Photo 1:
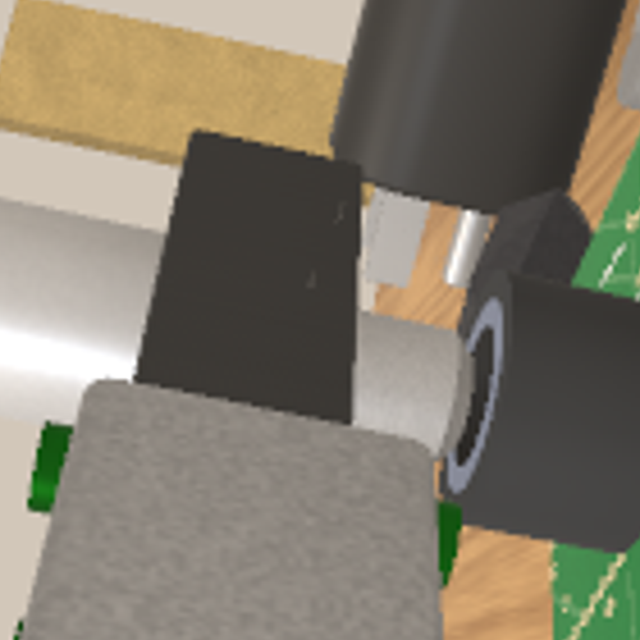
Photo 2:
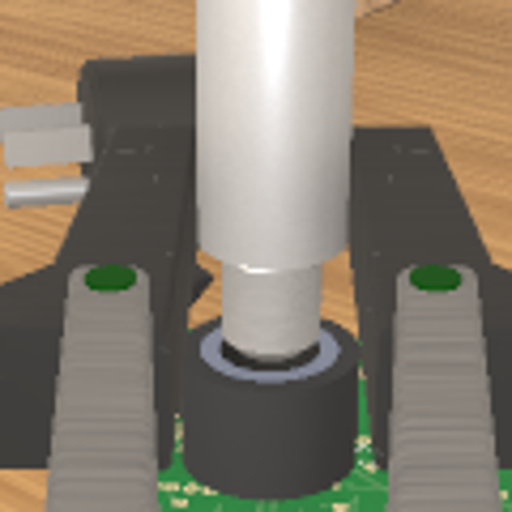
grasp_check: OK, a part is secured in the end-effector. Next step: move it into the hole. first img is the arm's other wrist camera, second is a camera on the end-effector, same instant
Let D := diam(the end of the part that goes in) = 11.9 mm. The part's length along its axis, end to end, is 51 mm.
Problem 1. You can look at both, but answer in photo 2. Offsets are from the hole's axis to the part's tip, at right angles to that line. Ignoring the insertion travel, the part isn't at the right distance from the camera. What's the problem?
It's too close to the camera.

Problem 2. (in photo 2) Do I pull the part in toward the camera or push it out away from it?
Push it out away from the camera, 1.5 mm.
